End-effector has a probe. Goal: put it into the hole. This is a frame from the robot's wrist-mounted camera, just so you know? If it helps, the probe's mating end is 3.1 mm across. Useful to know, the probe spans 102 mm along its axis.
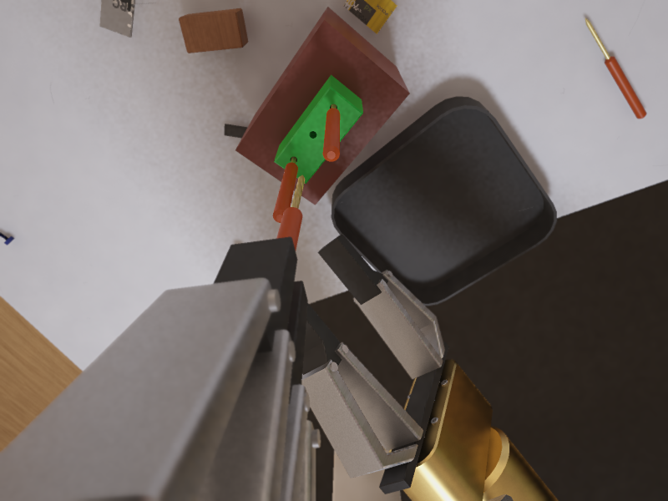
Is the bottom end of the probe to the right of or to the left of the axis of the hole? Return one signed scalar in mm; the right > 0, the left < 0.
-1.9
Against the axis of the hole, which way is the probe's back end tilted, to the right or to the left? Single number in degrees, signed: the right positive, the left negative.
-1
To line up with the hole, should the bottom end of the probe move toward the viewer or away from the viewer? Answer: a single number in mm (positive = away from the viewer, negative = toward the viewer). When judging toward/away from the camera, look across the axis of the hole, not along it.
4.5
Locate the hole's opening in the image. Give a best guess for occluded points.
(313, 134)
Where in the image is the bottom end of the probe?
(302, 175)
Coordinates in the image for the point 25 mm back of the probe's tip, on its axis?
(297, 198)
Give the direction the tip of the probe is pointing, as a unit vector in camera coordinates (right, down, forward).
[0.04, -0.54, 0.84]
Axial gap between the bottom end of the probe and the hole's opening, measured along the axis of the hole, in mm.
71.2 mm
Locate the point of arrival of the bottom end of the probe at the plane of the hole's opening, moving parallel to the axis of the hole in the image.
(311, 126)
